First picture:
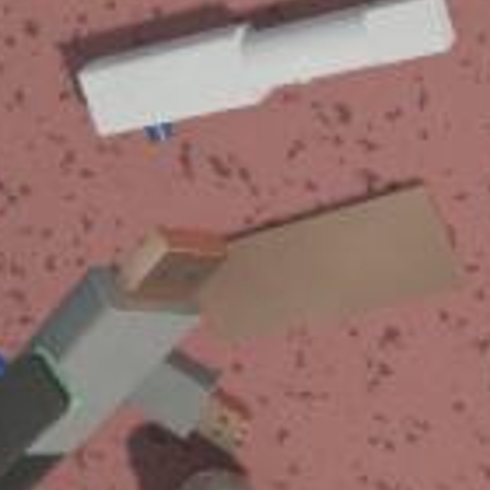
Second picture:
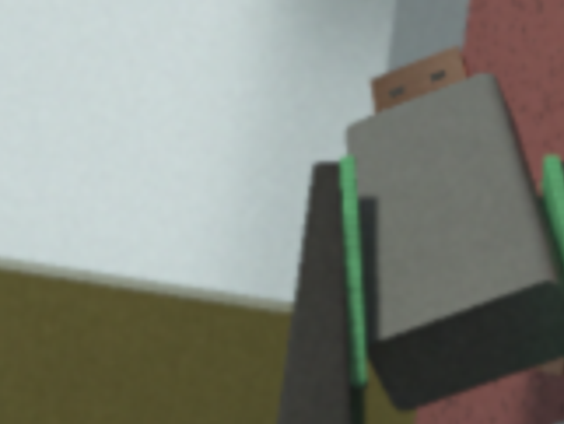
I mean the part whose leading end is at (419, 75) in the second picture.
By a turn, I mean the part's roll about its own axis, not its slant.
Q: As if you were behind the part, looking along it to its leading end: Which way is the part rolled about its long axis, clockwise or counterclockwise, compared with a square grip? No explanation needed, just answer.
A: counterclockwise
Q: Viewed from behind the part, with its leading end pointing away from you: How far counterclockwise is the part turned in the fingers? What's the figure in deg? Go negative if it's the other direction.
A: +23
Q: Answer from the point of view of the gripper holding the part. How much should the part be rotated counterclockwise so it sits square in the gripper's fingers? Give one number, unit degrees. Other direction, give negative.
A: -23
